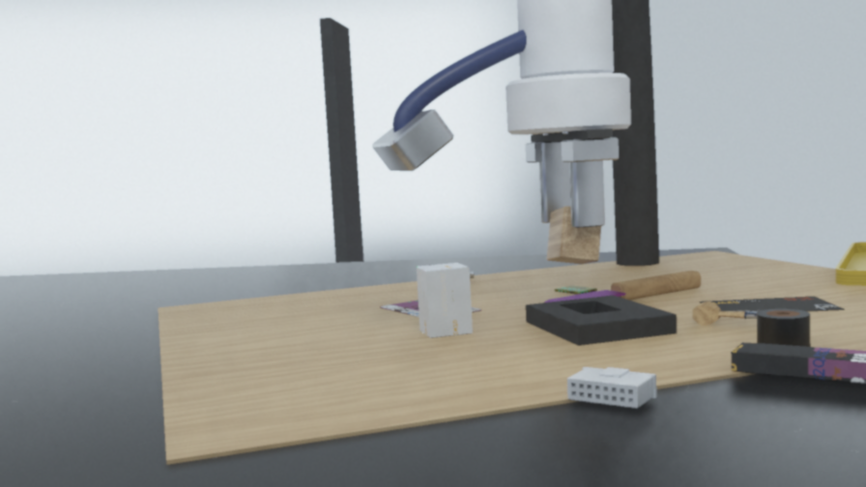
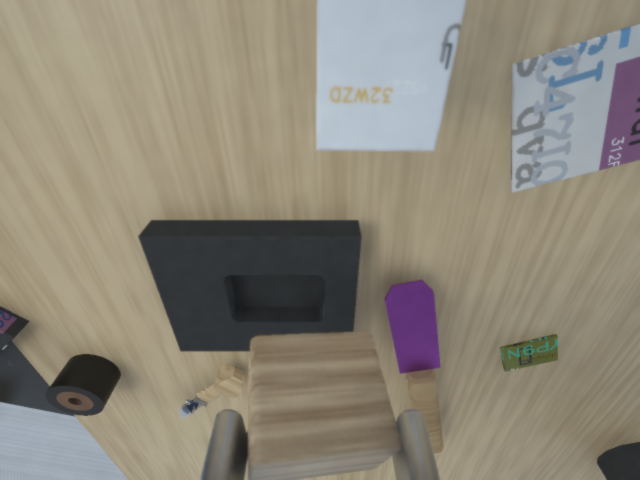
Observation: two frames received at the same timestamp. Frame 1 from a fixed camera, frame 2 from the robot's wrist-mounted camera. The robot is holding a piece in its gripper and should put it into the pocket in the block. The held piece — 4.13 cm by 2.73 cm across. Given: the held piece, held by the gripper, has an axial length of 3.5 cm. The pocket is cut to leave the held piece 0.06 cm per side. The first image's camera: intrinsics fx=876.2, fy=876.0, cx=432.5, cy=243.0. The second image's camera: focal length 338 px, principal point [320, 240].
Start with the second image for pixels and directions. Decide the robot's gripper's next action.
Swing the piece's tail end 9.2° left and 10.7° closer to the camera, pivoting on its leading end. Twist it 9.7° counterclockwise, as seen from its tail end. Move the piece 15 mm left and 7 mm farther from the camera. Then push it straight in.
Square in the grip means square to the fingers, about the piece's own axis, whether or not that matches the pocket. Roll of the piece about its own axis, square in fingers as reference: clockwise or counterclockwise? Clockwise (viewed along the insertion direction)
Clockwise
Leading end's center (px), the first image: [571, 261]
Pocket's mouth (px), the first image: [589, 307]
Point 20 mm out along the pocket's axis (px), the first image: [588, 278]
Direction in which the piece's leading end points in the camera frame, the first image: [-0.10, 0.99, -0.09]
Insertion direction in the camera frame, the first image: [0.06, 0.99, 0.10]
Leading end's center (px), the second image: [308, 351]
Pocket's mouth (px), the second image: [276, 299]
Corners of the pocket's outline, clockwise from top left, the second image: [222, 275], [324, 275], [324, 321], [232, 321]
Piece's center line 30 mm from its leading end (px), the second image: [320, 447]
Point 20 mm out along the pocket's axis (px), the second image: [270, 336]
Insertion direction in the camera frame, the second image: [0.00, -0.57, 0.82]
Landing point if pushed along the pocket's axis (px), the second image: [310, 291]
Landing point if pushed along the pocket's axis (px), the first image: [573, 304]
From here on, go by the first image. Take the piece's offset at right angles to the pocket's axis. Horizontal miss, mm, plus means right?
-11 mm
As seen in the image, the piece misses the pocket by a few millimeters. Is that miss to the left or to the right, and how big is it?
To the left, 11 mm
